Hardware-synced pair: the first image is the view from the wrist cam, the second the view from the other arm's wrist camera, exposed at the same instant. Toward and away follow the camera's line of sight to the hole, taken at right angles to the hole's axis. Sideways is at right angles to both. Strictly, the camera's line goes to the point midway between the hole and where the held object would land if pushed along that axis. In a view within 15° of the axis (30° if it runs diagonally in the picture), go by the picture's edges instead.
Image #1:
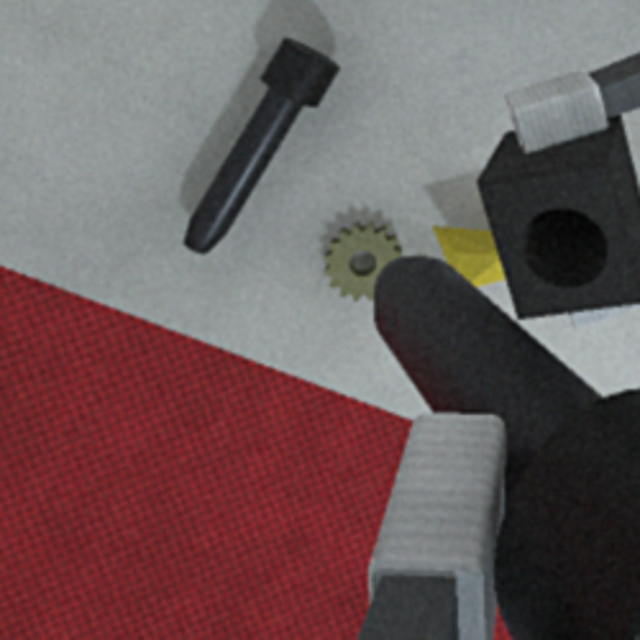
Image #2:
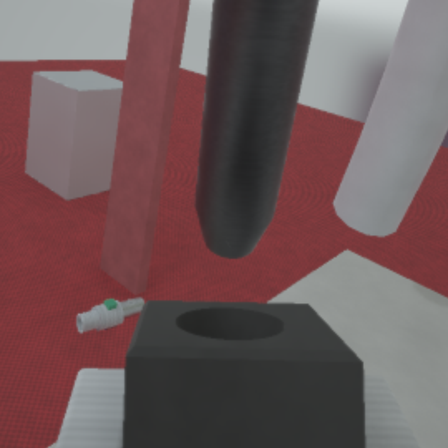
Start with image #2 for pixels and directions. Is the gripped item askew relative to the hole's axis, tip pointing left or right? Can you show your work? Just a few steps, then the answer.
Tip at (229, 238)
50 mm back along its center line: (257, 52)
If it were straight, that would be at (230, 40)
The difference has a component of 22.7 px right
At about 4.47 px/mm, that's 22.7 / 4.47 = 5.1 mm
Its back end leans asin(5.1 / 50) = 6° that way, so its tip points left
=> left

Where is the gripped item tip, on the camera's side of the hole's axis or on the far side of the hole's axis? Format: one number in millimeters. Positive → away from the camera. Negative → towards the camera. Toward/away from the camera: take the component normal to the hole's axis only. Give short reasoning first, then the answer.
Image #2: tip at (229, 238), hole at (229, 322)
Image #1: tip at (404, 286), hole at (564, 248)
Let g be the gap along the axis, d the offset away from image #2's camera, and s the offset to the right in image #2
s ≈ -0.1 mm
In image #2 it looks 19.1 mm out along the axis: 0.96 g + 0.27 d = 19.1
In image #1 it looks -30.4 mm across the axis (right is positive): -0.91 d - 0.41 s = -30.4
Solving: g = 10.5 mm, d = 33.5 mm
=> 33.5

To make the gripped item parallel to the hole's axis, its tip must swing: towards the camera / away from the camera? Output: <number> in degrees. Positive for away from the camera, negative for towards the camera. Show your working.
If it were straight, the gripped item would be seen about 83° from end-on
It's seen about 45° from end-on
Its back end leans 83 - 45 = 38° towards the camera, so its tip points away from the camera
=> -38
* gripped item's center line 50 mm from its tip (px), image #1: (496, 388)
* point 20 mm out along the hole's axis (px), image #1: (548, 303)
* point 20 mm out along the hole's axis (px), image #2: (230, 207)
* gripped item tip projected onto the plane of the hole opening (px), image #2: (229, 282)
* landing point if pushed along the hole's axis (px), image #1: (420, 259)

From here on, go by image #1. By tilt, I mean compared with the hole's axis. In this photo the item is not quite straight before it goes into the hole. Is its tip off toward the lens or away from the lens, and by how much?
Away from the lens, 29°
